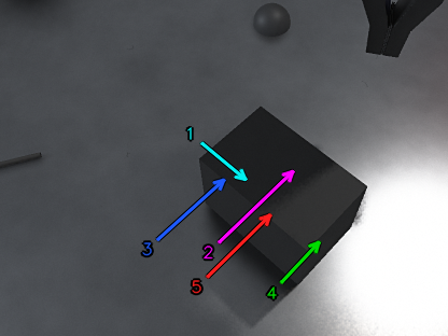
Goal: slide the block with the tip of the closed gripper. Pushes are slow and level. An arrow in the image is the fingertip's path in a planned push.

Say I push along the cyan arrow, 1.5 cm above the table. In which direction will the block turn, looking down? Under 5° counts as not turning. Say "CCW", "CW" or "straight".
straight
